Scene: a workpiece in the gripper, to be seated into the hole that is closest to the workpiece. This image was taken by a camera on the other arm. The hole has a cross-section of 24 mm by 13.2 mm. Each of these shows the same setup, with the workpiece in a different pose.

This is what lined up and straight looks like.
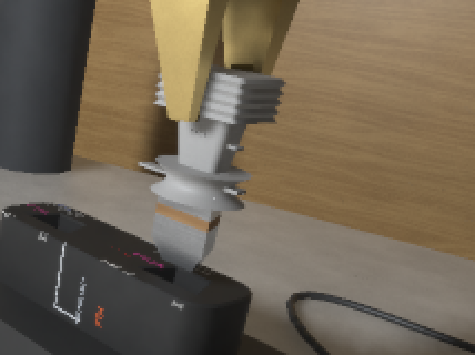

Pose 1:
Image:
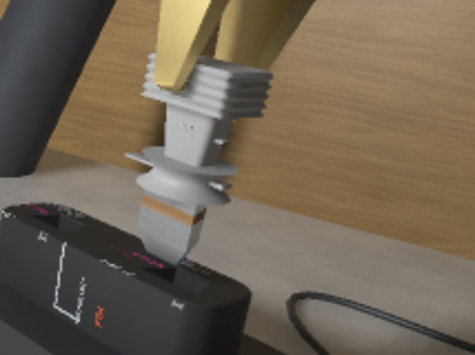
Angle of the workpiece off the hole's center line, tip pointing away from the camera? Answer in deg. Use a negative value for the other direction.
2

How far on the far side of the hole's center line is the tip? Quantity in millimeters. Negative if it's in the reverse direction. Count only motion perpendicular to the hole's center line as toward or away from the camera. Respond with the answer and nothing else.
-2.2

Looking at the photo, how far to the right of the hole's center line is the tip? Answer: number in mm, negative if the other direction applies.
-5.2

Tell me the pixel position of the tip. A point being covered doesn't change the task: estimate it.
(167, 256)

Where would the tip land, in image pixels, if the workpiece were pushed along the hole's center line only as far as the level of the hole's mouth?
(163, 275)

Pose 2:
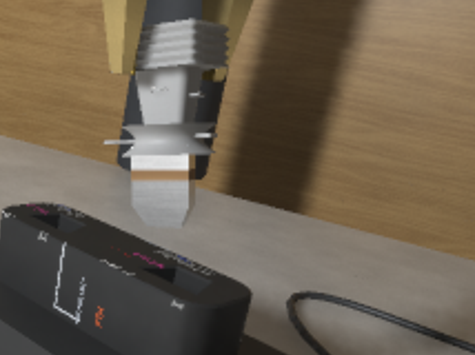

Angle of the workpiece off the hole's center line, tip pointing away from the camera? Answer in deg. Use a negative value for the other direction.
-10

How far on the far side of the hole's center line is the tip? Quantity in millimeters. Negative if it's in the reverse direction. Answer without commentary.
1.3

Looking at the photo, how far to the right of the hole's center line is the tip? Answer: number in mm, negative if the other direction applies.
-6.7

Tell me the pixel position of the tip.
(168, 226)

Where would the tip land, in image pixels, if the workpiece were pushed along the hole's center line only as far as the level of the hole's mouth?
(160, 271)

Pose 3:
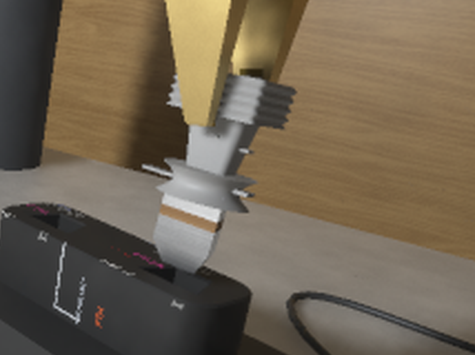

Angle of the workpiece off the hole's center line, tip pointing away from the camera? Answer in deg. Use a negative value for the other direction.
-6

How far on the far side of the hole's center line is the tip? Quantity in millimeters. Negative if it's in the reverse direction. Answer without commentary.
0.3

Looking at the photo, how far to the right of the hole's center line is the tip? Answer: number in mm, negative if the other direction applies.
0.3

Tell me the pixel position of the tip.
(183, 266)

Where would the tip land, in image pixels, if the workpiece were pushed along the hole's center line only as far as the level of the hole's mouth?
(181, 276)

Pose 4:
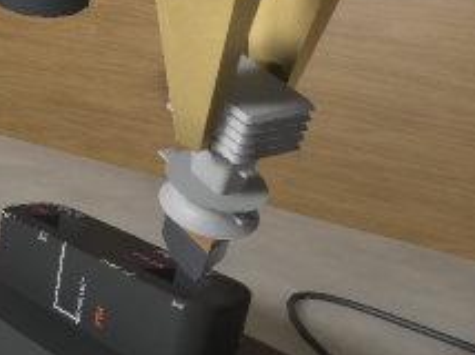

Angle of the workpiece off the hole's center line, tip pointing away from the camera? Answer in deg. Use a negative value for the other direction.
20

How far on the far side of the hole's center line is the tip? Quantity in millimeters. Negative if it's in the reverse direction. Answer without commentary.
-14.1

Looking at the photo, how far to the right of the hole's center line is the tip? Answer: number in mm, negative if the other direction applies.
2.7

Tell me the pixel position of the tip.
(191, 266)

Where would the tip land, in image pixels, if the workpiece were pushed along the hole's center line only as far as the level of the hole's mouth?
(185, 293)

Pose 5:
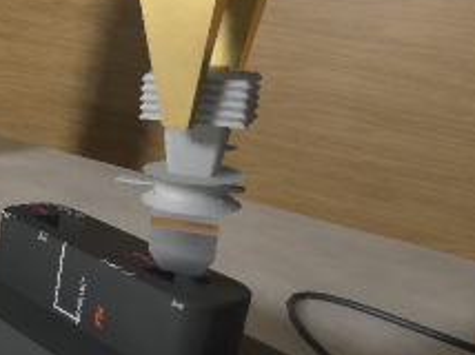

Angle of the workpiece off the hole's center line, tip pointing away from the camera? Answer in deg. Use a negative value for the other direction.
3

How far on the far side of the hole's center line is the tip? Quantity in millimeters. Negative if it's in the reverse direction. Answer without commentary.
-3.1

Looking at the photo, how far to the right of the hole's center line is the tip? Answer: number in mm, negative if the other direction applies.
0.5

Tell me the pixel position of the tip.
(183, 269)

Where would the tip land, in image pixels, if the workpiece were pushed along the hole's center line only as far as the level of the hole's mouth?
(181, 280)

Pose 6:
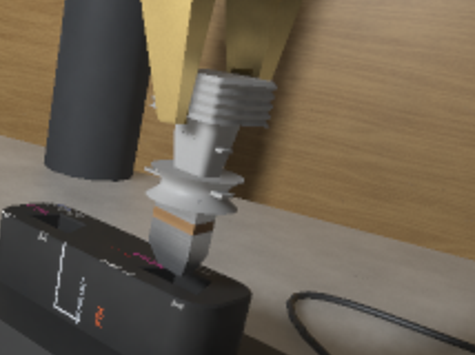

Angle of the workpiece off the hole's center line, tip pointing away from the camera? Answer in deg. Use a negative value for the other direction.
-2

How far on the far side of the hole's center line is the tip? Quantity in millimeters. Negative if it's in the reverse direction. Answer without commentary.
-3.7

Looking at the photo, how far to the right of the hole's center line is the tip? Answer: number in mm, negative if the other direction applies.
-1.3

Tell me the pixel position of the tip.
(177, 269)

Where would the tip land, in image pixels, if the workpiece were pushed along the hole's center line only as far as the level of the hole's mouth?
(175, 279)

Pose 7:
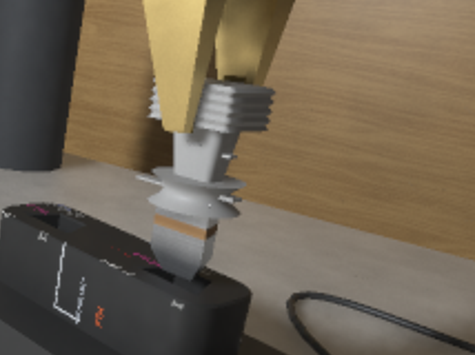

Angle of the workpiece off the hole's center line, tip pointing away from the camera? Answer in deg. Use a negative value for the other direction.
-2

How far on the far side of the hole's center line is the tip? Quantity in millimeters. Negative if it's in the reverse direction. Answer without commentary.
2.2

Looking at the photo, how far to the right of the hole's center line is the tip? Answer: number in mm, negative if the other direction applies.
0.5

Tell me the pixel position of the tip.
(182, 273)

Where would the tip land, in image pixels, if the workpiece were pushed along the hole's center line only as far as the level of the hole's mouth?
(182, 274)
